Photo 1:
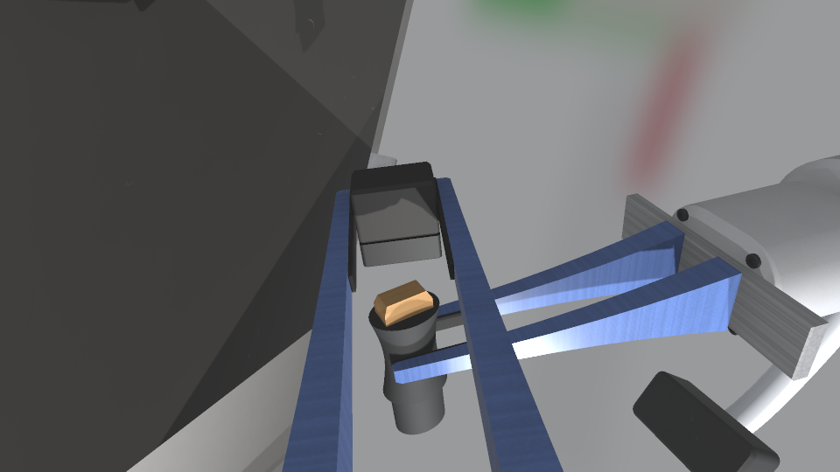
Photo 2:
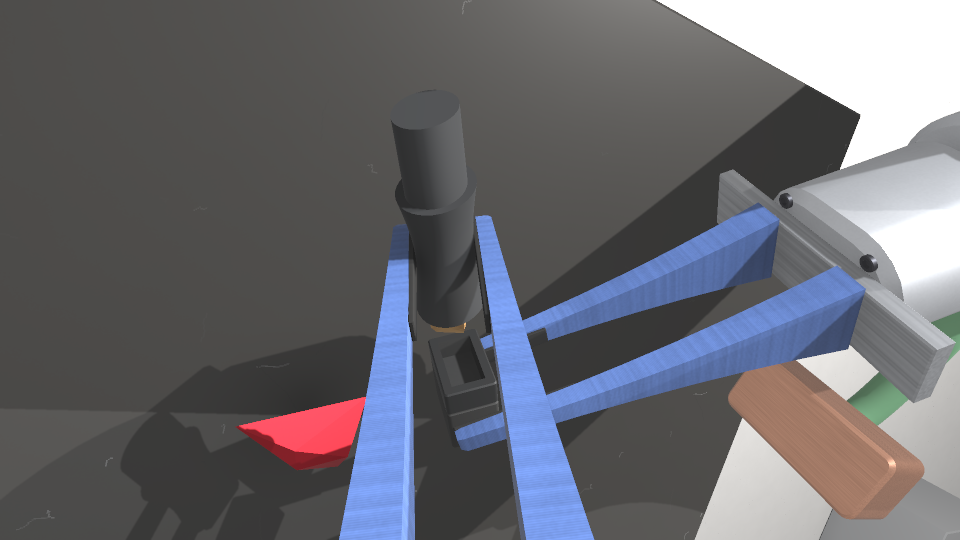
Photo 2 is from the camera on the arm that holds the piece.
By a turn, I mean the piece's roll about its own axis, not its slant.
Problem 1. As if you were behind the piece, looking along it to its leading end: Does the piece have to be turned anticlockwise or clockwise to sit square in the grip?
anticlockwise
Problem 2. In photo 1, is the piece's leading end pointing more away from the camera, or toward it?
toward
